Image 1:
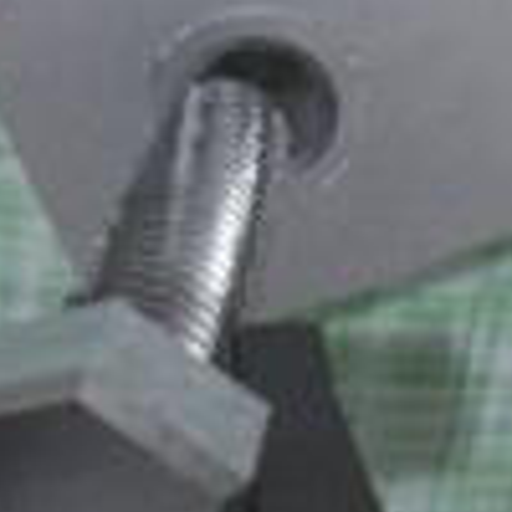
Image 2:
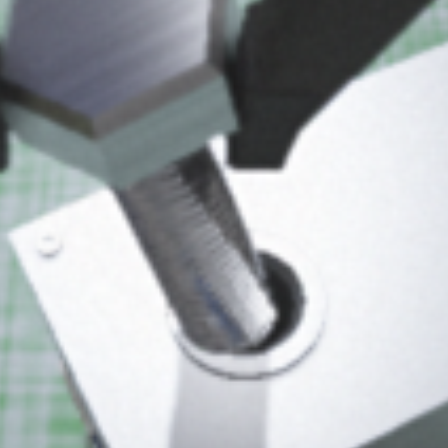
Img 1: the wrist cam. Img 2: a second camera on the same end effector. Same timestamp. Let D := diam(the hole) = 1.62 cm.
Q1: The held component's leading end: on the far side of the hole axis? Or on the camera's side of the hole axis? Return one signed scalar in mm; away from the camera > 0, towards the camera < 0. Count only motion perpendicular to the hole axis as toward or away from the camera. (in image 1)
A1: 2.5
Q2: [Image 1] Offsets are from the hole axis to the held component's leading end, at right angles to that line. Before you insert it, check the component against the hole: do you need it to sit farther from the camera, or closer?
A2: Closer
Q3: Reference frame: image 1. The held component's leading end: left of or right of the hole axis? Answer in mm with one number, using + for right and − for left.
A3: -3.6
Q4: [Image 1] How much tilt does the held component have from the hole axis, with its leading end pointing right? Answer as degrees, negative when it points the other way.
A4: 8.0
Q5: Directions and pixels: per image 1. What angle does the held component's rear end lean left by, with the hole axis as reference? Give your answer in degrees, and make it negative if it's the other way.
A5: 8.0
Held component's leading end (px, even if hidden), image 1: (224, 136)
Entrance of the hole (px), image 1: (255, 113)
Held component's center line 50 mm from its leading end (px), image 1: (133, 360)
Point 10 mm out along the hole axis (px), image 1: (255, 148)
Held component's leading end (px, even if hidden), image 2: (224, 312)
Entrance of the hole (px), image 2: (246, 300)
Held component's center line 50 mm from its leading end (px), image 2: (156, 142)
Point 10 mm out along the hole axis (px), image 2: (245, 272)
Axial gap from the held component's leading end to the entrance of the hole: 1.2 mm
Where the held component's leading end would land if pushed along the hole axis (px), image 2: (225, 315)
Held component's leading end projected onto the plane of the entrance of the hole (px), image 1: (224, 132)
